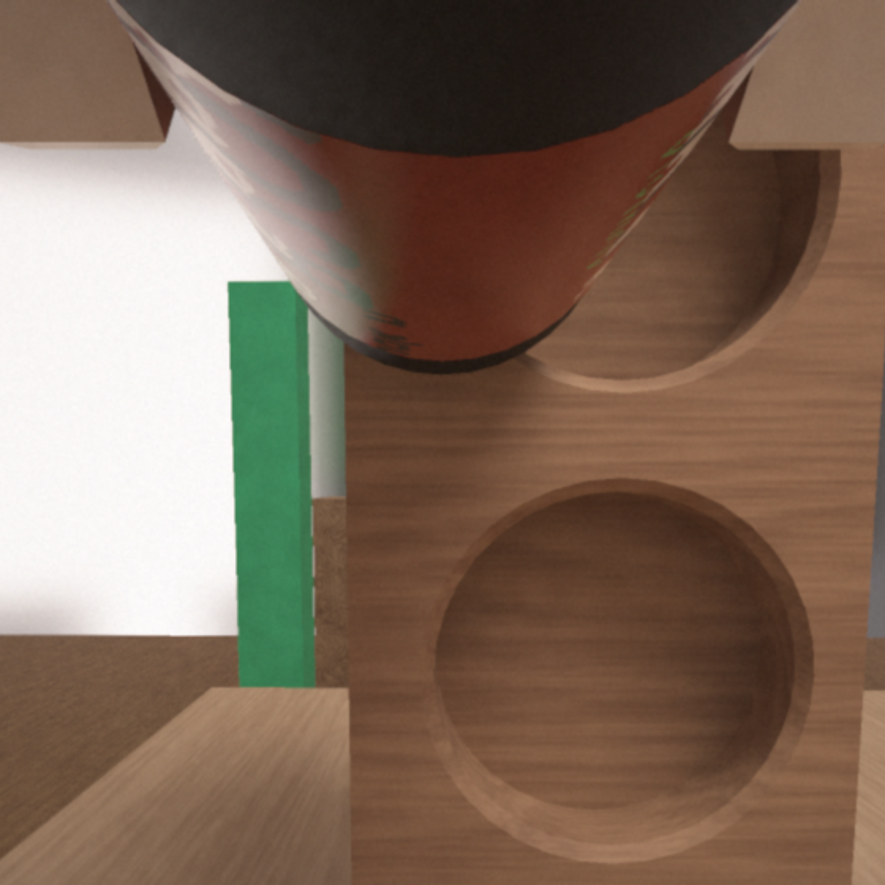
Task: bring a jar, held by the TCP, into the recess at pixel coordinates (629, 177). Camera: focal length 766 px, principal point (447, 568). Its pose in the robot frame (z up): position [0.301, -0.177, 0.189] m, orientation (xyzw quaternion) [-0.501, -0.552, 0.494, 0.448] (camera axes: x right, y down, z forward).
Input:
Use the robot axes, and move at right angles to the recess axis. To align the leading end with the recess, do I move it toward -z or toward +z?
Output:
+z

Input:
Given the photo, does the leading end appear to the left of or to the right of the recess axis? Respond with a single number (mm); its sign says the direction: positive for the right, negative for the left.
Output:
-23.8

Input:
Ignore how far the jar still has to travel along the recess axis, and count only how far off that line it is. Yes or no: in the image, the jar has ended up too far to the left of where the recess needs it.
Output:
Yes

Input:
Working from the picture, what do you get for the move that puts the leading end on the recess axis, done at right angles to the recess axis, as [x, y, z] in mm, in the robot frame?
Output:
[-2.5, 26.2, 4.6]

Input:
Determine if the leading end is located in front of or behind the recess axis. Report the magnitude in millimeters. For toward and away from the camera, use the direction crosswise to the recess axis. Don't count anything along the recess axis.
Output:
In front, 12.1 mm

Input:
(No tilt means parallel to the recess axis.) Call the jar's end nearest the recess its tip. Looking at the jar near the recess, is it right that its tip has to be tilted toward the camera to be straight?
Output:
No

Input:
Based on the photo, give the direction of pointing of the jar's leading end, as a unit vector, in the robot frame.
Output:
[-0.99, -0.12, -0.02]

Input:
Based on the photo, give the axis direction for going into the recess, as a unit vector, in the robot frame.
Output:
[-1.00, -0.10, 0.00]
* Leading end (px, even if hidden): (441, 207)
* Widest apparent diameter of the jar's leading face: 316 px
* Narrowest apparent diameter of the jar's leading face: 302 px
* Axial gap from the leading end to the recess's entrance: 1.6 mm
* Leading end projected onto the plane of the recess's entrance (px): (441, 211)
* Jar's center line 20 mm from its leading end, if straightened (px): (439, 143)
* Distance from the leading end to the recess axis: 26.7 mm
